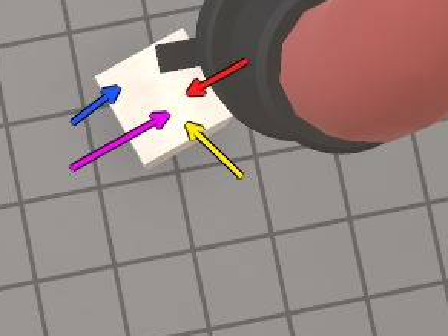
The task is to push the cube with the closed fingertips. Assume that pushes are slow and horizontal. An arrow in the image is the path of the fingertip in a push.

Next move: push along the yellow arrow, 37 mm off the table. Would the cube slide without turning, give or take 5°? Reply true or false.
true
